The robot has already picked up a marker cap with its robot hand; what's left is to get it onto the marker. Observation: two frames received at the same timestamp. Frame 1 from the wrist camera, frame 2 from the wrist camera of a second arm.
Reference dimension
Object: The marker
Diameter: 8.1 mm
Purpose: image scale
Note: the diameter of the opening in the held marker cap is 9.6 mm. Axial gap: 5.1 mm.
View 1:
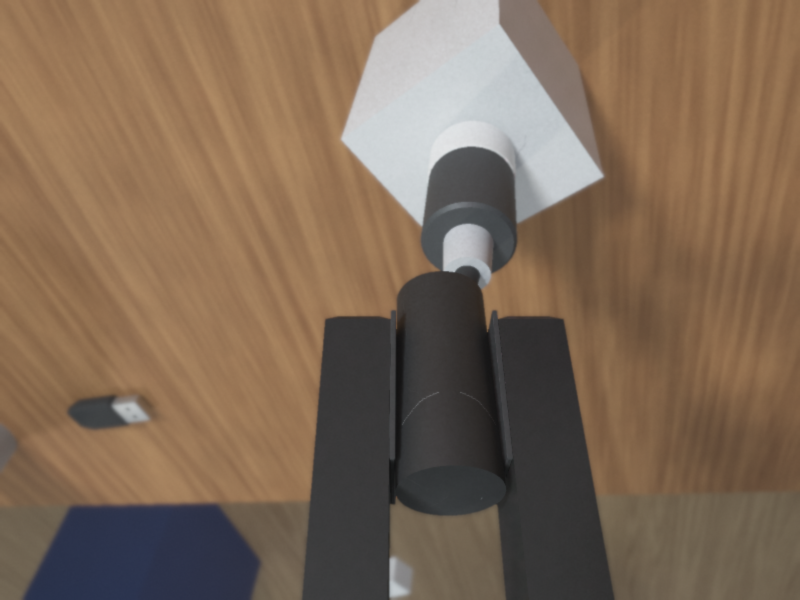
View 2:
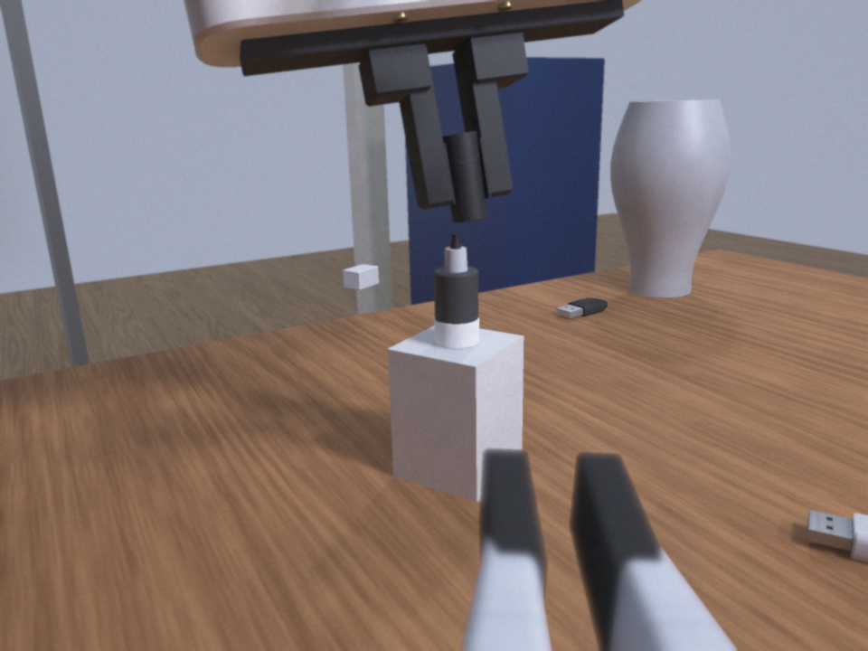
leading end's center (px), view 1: [439, 300]
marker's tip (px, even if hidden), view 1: [466, 298]
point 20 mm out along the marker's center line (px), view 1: [461, 405]
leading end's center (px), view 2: [469, 219]
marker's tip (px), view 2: [455, 233]
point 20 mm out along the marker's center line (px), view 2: [454, 174]
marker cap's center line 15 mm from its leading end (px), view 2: [463, 175]
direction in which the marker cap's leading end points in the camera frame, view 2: [0.15, 0.95, 0.26]
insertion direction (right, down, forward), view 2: [0.02, 0.95, 0.30]
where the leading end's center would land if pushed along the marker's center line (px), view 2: [469, 234]
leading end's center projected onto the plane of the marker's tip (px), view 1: [441, 275]
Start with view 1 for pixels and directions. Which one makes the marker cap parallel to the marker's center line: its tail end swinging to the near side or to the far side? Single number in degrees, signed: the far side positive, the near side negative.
-4
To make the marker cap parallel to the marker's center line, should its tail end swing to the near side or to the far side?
near side
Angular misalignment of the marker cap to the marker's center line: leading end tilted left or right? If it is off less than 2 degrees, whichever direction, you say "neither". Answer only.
left
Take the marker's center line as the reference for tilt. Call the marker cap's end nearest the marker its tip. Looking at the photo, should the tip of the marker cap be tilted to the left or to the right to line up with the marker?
To the right.
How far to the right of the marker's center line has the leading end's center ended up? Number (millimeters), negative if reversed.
-4
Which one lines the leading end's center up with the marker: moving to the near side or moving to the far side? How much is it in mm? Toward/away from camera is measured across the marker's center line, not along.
4 mm to the far side
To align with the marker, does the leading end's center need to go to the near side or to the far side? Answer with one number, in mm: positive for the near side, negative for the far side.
-4
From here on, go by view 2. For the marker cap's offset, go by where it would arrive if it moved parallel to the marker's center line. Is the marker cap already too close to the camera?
Yes
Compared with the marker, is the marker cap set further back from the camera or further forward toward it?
Further forward
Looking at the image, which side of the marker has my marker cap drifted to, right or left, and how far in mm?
Right, 5 mm
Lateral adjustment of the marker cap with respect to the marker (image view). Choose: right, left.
Left
